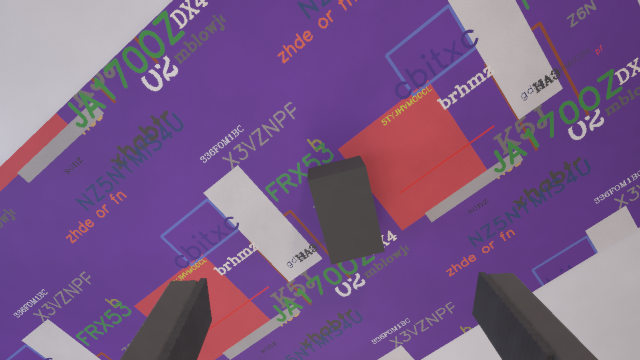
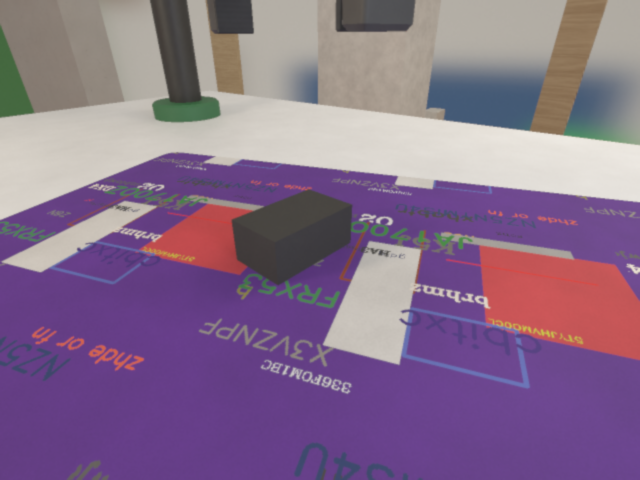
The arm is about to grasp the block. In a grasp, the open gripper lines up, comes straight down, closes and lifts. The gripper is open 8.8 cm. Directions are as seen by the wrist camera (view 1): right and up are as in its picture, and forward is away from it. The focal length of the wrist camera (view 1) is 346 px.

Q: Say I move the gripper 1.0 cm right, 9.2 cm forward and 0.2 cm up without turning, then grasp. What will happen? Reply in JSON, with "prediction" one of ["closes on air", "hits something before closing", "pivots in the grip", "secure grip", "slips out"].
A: {"prediction": "secure grip"}

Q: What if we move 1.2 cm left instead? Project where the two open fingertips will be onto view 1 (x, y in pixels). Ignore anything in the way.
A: (174, 299) and (439, 292)

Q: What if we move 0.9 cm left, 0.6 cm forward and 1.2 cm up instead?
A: (189, 259) and (440, 253)

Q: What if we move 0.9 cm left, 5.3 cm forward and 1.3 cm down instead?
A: (226, 287) and (407, 283)

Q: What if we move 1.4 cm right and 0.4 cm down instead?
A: (253, 310) and (517, 303)

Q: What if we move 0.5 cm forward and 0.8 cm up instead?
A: (214, 271) and (468, 266)

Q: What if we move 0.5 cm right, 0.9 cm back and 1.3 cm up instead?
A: (215, 266) and (502, 260)
